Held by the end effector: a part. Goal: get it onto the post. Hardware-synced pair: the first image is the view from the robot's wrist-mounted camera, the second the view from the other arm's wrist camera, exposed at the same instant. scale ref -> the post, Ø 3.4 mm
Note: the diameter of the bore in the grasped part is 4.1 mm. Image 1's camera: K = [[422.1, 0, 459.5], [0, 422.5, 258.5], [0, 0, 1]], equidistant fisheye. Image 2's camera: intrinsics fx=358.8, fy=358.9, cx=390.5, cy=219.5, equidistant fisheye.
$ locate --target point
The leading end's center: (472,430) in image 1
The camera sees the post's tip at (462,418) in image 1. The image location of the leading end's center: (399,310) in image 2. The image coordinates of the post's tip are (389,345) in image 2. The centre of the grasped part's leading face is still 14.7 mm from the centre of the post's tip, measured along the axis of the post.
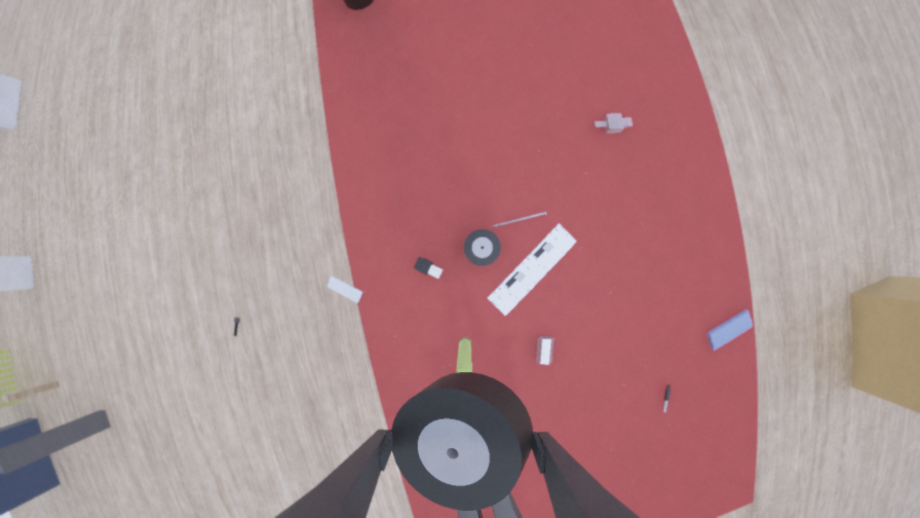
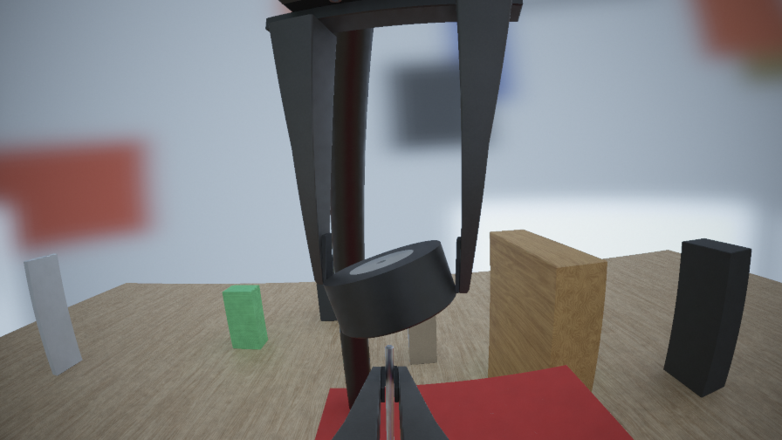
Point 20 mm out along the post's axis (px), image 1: (461,438)
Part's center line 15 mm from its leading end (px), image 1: (457,447)
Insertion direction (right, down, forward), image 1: [0.02, 0.00, 1.00]
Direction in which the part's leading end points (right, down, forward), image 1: [0.35, -0.02, 0.94]
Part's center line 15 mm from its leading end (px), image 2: (385,274)
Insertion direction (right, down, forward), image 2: [0.01, 0.99, 0.10]
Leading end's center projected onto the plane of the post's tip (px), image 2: (399,345)
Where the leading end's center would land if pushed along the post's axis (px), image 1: (471,416)
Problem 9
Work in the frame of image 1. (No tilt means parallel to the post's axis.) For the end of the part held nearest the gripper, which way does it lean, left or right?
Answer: left
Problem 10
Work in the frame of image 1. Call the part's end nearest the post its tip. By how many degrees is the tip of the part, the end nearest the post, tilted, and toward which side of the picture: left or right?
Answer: 19.1° to the right
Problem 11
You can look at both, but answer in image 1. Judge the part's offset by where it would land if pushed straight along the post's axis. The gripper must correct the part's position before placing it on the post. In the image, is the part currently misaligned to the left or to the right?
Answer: To the right
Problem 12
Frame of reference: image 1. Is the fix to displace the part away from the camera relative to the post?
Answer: Yes
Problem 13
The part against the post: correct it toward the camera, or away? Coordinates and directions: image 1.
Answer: away
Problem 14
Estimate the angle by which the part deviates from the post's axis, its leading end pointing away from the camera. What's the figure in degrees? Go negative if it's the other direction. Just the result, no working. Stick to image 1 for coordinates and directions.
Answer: -1.5
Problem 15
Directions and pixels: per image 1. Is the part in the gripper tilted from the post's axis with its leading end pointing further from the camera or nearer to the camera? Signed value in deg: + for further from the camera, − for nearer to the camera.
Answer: -1.5
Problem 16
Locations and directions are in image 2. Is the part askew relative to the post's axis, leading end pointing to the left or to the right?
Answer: Right
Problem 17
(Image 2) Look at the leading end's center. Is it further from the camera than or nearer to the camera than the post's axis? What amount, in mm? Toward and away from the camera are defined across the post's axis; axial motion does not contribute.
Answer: Further, 0.3 mm
